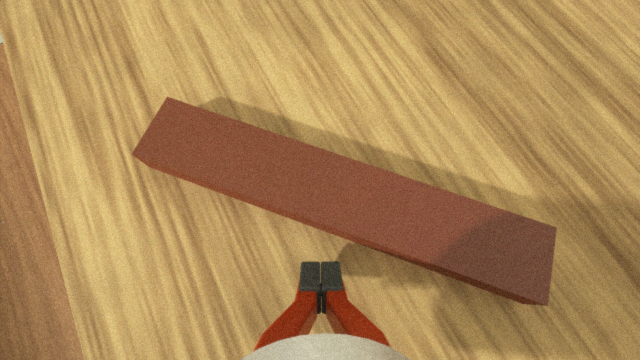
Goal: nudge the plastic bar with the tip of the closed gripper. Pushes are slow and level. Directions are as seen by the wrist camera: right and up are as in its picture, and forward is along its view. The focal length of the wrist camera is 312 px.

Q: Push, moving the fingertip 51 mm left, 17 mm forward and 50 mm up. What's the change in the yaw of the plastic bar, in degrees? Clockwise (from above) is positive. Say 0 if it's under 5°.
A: 9

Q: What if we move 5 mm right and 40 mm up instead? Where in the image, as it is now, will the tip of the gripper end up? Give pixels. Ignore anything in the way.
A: (333, 182)
